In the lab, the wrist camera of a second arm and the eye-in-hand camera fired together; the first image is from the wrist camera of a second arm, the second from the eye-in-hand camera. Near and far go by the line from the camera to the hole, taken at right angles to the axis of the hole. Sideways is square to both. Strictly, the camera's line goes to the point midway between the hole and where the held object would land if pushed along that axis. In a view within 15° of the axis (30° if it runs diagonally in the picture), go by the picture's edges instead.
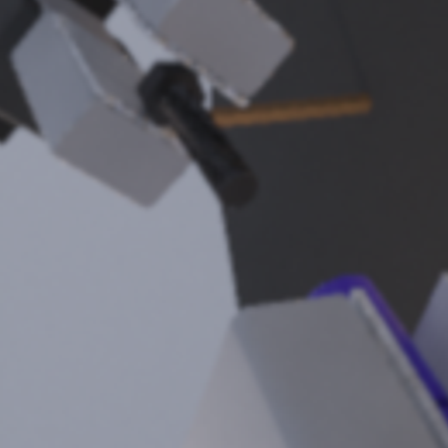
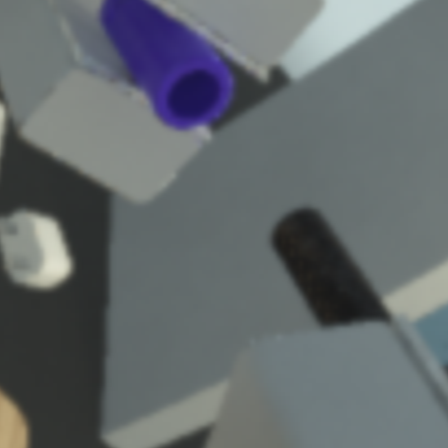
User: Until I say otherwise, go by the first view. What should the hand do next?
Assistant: Shift the held screw 0.2 cm right and 0.1 cm toward the camera. Then guide it straight in.
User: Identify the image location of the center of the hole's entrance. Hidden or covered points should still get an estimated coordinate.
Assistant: (332, 307)
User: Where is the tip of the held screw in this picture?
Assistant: (239, 192)
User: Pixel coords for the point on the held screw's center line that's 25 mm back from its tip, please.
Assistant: (174, 97)
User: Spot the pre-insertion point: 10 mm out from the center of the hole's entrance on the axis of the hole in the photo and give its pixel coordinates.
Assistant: (293, 249)
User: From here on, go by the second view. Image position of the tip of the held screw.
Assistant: (296, 230)
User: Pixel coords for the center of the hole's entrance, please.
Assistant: (194, 95)
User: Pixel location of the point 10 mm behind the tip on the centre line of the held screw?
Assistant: (340, 296)
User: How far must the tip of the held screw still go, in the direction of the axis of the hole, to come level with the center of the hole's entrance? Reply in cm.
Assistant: 2.5 cm
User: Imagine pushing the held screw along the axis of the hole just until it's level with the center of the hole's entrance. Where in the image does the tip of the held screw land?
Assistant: (208, 101)
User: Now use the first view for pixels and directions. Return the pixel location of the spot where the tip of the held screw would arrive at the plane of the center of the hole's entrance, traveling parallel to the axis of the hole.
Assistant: (323, 323)
